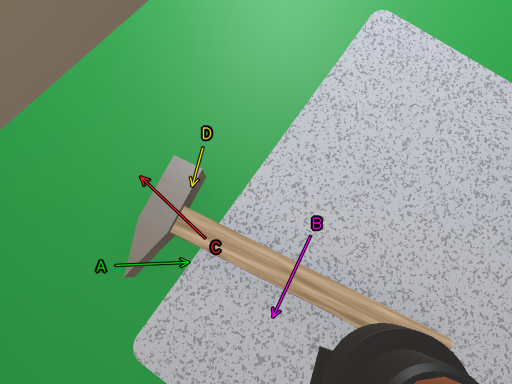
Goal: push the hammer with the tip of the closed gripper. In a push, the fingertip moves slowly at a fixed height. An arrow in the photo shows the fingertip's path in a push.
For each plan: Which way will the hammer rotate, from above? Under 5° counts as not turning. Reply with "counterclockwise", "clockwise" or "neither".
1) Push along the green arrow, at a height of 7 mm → counterclockwise
